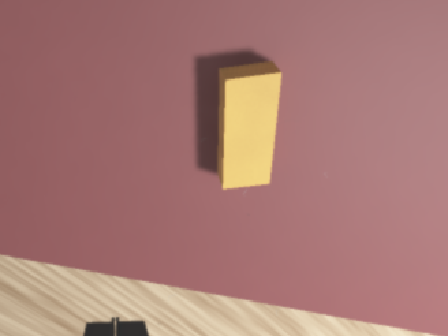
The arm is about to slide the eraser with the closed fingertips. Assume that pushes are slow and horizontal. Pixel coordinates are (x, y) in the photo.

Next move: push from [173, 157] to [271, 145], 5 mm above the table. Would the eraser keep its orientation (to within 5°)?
No
